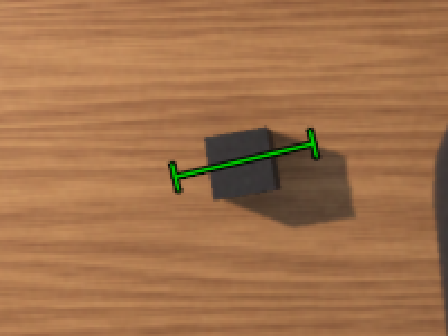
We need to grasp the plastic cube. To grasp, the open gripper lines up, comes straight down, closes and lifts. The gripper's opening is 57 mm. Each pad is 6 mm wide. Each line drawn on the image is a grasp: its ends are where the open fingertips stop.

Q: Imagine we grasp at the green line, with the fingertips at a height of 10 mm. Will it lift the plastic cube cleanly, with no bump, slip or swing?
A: Yes
